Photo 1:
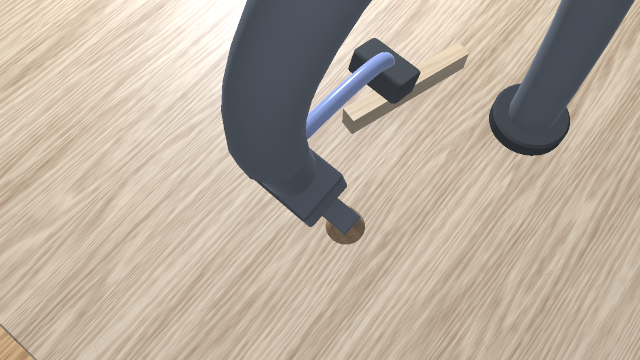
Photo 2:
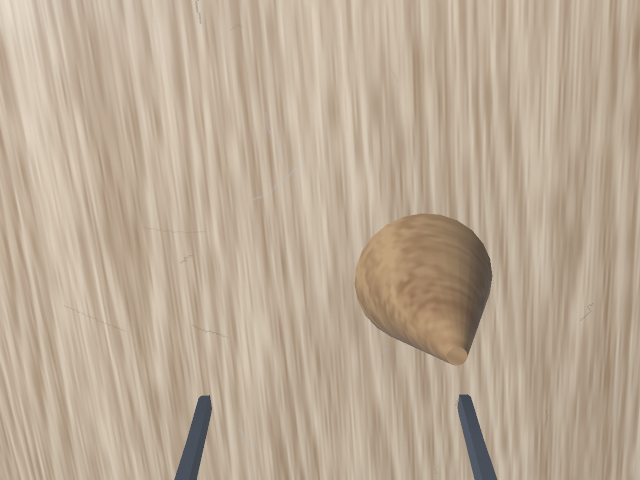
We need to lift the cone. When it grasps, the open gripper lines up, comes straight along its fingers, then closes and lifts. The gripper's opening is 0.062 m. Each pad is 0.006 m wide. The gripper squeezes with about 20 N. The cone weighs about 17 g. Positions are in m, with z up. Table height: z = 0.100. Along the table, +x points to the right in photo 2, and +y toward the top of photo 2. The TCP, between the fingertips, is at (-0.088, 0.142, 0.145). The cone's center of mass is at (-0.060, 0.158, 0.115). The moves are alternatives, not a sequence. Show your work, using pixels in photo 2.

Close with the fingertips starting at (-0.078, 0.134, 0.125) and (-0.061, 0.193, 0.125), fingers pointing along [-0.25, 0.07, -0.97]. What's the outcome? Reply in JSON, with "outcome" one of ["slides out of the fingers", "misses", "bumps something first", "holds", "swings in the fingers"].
Open fingertips: (368, 390) and (442, 186)
Their height above the table: 0.025 m
Way in: clear.
The fingers overlap it by 0.029 m from their tips.
They meet a corner or a slope.
That's too steep for friction to hold.
Answer: {"outcome": "slides out of the fingers"}

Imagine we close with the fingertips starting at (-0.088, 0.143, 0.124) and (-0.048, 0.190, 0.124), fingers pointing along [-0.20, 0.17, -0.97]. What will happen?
Open fingertips: (335, 359) and (490, 196)
Their height above the table: 0.024 m
Way in: clear.
The fingers overlap it by 0.030 m from their tips.
They meet a corner or a slope.
That's too steep for friction to hold.
Answer: It slips out as the fingers close.

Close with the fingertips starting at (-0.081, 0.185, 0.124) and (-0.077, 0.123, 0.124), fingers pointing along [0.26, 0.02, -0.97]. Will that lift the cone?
Open fingertips: (362, 215) and (372, 420)
Their height above the table: 0.024 m
Way in: clear.
Between the pads: nothing. They close 0.004 m to the side of it.
Answer: No
